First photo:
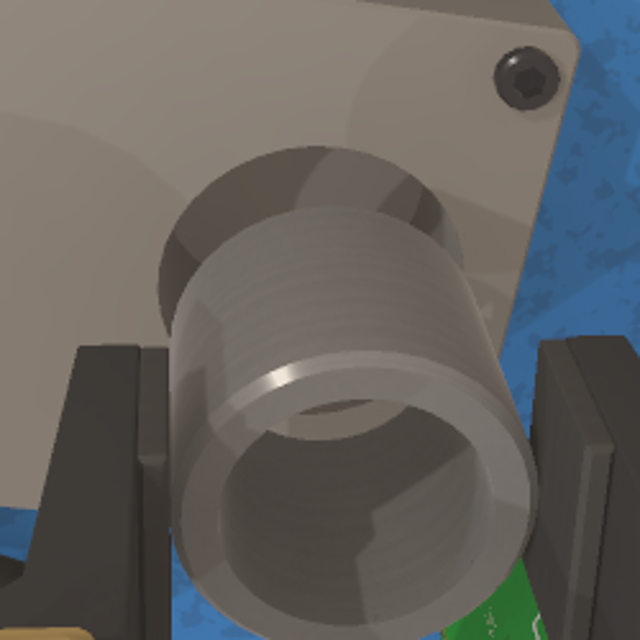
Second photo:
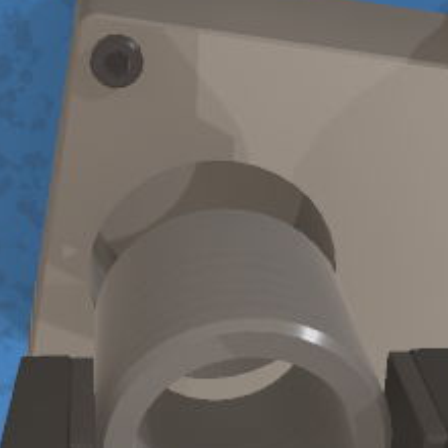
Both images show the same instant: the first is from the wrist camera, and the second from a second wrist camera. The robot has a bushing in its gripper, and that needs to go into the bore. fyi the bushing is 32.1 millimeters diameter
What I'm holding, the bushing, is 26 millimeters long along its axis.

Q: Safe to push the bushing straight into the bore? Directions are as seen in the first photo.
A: Yes. It's lined up and straight, so push it straight in.
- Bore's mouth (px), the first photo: x=311, y=285
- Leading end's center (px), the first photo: x=325, y=344
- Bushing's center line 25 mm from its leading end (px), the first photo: x=355, y=508
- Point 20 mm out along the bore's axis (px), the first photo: x=331, y=393
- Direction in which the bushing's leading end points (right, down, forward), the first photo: [-0.05, -0.35, 0.93]
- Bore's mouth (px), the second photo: x=212, y=273
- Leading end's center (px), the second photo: x=219, y=321
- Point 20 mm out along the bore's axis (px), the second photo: x=228, y=356
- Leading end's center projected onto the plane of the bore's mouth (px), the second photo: x=210, y=275
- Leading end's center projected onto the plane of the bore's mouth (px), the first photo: x=314, y=284
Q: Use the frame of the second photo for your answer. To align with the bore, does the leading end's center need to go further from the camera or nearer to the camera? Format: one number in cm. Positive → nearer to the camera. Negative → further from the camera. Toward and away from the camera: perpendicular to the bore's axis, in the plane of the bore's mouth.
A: 0.01
